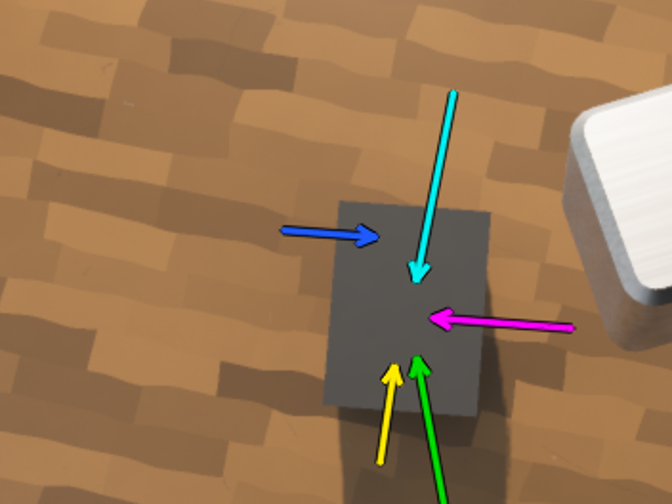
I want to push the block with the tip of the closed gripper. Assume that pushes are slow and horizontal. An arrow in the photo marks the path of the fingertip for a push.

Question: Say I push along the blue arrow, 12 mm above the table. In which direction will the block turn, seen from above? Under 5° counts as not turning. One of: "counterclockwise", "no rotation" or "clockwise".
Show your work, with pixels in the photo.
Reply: The push goes from (283, 230) to (374, 237).
In the photo, it goes mostly right.
The center of mass is at (408, 313). Projected to the push's height, it's at (409, 317).
The push's line passes above the center of mass.
Pushing right, above the center of mass, turns it clockwise.
Answer: clockwise
